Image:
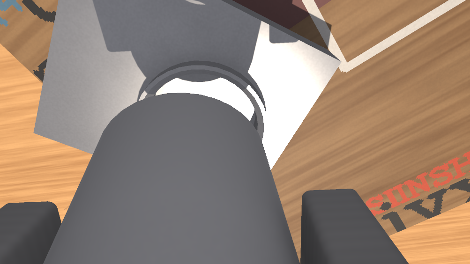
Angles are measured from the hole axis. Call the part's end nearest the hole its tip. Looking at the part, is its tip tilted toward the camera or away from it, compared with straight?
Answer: toward

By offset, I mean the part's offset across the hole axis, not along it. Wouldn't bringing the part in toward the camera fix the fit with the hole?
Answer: No

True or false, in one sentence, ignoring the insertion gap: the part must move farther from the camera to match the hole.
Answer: True, it must move farther from the camera.

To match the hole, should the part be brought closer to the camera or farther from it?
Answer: Farther

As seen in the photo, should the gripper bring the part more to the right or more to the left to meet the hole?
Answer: It should bring it more to the right.

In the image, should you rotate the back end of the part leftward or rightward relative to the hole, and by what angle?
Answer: Leftward, 7.1°

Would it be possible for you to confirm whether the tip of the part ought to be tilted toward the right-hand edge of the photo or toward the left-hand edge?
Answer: It ought to be tilted toward the right-hand edge.
